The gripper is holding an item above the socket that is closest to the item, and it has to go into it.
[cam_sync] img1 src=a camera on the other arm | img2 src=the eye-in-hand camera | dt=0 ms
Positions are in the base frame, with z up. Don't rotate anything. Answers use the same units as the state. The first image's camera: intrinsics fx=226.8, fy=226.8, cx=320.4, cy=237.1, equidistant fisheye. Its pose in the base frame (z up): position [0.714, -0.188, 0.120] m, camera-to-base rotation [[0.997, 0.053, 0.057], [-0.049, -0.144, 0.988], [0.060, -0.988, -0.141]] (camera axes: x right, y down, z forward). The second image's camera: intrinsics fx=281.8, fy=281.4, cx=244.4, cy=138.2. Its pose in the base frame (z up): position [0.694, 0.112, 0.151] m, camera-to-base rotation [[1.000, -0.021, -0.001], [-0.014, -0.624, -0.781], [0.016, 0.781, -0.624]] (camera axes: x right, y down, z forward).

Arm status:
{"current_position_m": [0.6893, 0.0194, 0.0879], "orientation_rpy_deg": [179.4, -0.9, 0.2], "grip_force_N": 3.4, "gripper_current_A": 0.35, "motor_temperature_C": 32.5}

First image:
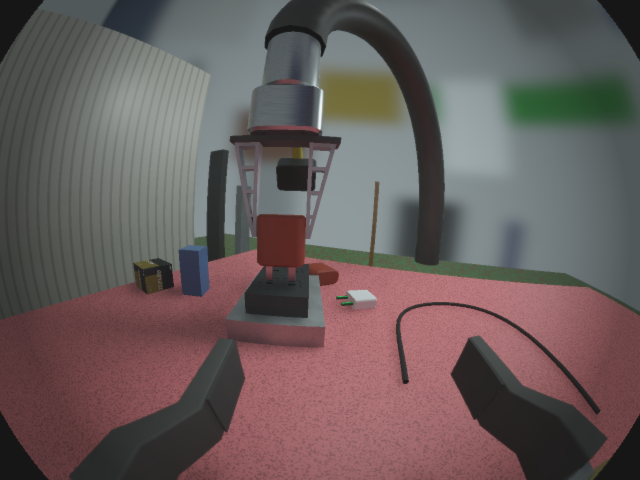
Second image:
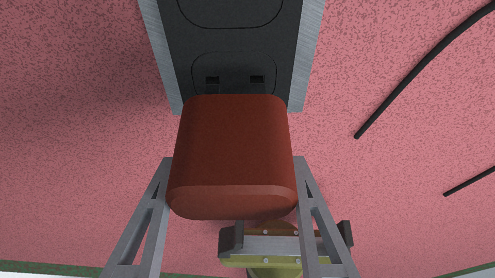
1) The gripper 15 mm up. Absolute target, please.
[0.6893, 0.0194, 0.1029]
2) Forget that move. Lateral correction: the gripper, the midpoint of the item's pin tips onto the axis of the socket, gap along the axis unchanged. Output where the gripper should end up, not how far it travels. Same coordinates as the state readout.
[0.6887, 0.0205, 0.0879]
